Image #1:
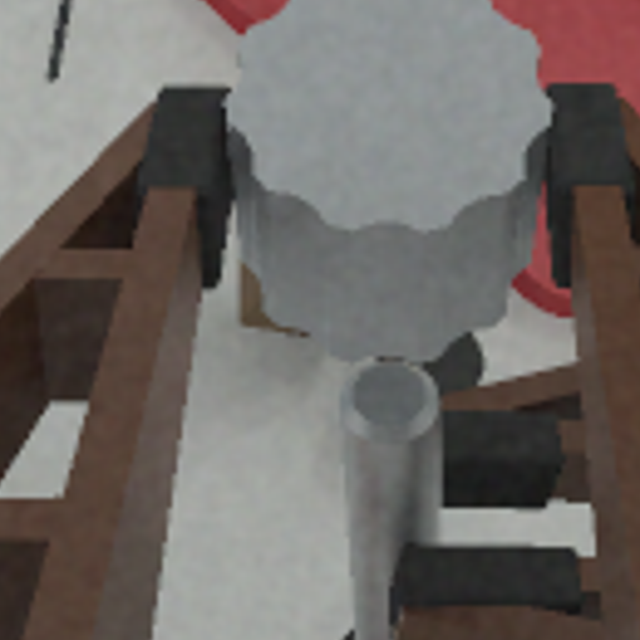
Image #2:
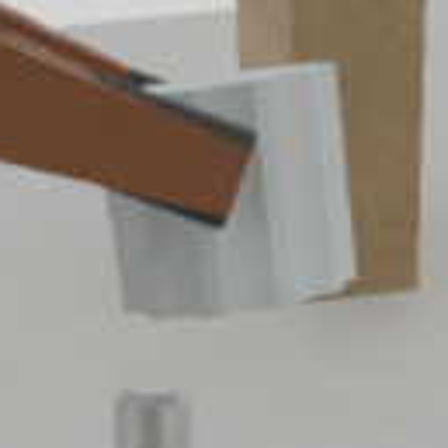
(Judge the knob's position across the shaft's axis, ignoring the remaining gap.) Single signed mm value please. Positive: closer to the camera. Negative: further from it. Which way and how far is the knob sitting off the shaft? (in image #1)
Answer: -9

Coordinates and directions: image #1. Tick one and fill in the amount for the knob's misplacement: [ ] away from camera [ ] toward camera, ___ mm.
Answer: Away from camera, 9 mm

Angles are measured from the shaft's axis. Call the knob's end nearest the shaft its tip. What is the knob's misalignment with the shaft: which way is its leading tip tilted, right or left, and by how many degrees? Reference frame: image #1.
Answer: Left, 2 degrees

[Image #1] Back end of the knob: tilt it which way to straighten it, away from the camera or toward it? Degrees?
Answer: Away from the camera, 8°

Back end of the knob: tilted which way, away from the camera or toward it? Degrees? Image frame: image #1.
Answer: Toward the camera, 8°
